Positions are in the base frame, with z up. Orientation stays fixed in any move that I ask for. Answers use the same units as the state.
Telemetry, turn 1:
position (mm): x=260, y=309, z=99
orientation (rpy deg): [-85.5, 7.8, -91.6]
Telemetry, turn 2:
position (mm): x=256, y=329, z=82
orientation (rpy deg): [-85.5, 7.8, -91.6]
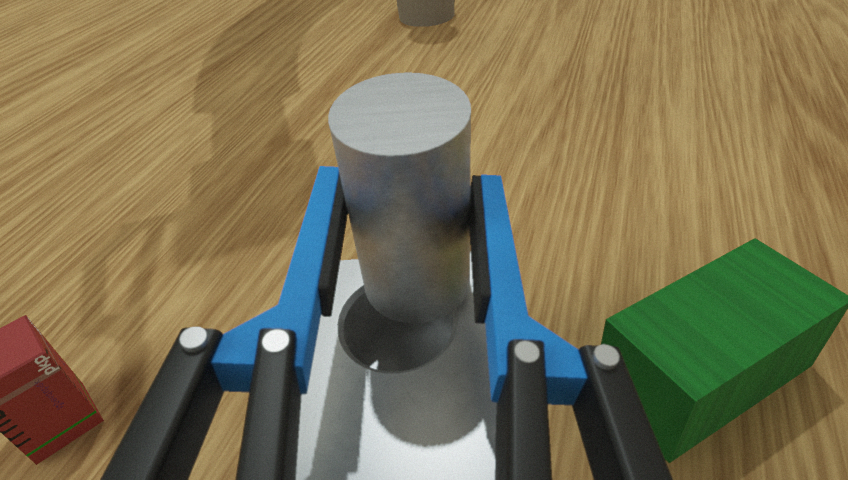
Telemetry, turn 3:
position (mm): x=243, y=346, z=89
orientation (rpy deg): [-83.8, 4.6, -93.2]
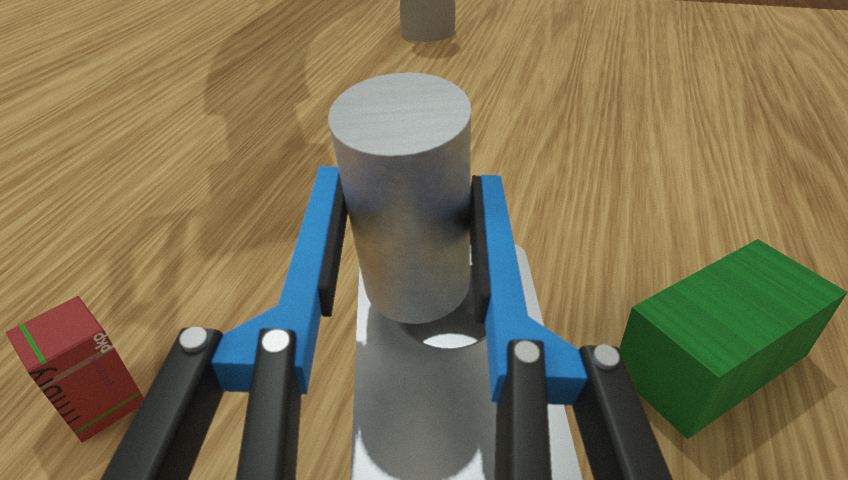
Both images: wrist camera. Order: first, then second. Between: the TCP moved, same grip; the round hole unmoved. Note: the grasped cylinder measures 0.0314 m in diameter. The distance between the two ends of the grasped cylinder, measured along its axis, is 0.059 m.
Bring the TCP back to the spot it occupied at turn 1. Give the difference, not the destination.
x=17, y=-37, z=10

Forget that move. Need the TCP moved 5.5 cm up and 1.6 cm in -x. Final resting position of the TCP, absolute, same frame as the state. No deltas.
x=227, y=346, z=144
